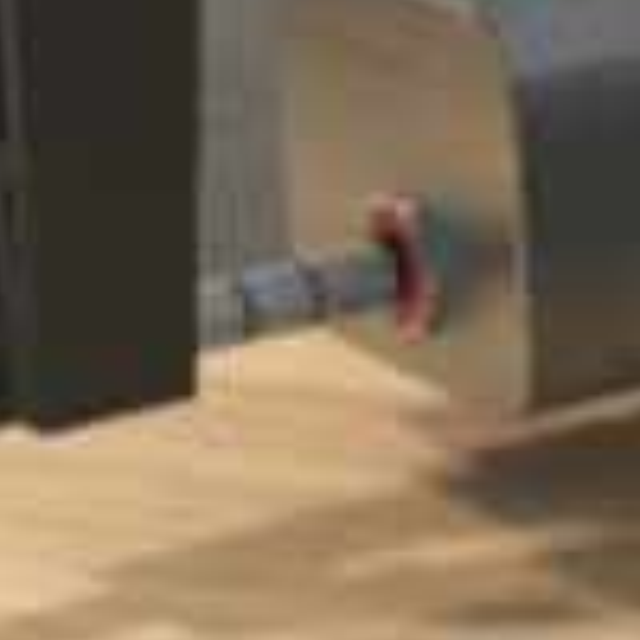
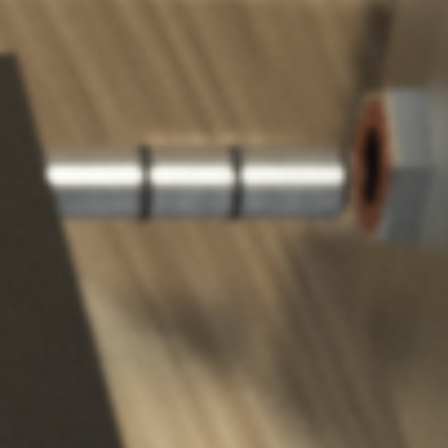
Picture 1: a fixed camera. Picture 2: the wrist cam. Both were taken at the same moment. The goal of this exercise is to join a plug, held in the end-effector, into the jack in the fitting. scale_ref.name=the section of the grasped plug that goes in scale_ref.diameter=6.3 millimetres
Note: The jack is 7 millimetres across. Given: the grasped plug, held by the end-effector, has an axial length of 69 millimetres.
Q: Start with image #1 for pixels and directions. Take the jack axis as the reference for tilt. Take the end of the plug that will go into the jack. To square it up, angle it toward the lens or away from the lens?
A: Toward the lens
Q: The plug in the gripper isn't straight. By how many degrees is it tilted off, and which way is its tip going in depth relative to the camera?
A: 3°, tip away from the camera
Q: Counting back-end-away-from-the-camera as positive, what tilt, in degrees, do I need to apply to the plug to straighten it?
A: 3 degrees
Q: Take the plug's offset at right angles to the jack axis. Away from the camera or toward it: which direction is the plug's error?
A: Toward the camera.
